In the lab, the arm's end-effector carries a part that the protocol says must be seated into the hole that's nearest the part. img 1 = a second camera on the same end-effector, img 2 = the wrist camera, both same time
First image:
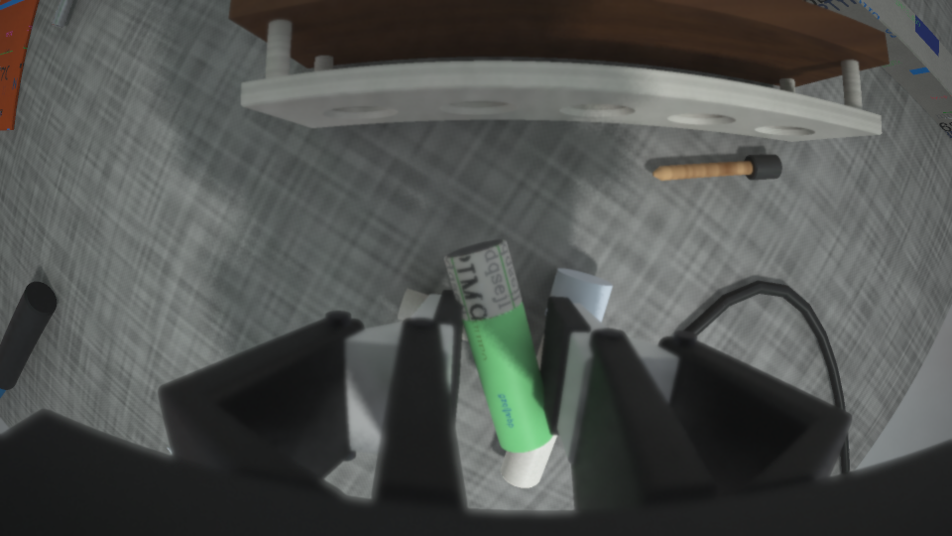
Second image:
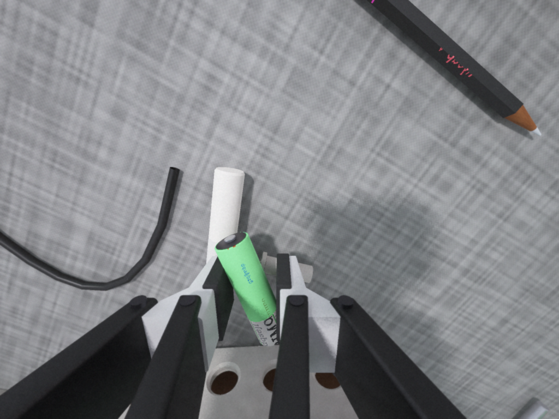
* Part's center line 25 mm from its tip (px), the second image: (253, 290)
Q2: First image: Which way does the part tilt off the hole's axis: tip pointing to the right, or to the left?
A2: Left
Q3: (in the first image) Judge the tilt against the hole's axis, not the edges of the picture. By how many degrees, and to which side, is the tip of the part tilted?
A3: 15° to the left
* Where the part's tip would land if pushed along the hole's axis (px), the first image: (473, 105)
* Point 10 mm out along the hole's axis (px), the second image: (274, 360)
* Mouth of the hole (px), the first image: (478, 108)
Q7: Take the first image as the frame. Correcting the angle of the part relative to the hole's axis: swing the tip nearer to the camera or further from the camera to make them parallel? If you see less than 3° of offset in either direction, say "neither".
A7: neither
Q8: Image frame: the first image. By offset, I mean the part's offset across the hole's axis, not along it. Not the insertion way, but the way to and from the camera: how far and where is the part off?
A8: 3.4 mm too close to the camera
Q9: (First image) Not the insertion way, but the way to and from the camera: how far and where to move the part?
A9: 3.4 mm farther from the camera
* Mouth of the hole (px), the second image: (276, 374)
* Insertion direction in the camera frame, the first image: [-0.01, -0.98, -0.18]
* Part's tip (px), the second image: (273, 332)
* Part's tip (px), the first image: (474, 247)
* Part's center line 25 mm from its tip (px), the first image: (503, 350)
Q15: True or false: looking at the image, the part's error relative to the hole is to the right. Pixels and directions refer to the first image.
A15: False
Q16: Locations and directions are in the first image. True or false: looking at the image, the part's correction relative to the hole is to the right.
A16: True
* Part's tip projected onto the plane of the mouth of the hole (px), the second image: (278, 381)
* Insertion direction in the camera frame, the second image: [0.07, 0.95, 0.31]
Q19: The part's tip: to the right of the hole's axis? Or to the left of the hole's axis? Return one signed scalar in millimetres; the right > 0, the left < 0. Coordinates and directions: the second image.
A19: 0.8
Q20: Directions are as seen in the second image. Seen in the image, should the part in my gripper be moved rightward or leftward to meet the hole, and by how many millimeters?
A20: Leftward, 0.8 mm
